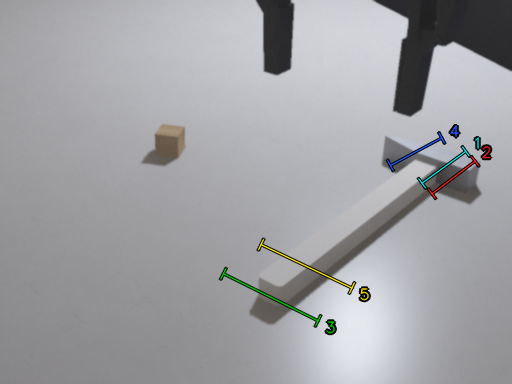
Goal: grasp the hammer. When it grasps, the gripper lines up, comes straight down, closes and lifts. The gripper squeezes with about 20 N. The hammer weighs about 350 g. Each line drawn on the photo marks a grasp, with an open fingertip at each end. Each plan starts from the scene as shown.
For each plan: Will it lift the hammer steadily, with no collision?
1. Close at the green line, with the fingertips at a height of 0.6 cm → No
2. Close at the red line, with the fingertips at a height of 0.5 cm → Yes
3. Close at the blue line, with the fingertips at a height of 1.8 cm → Yes
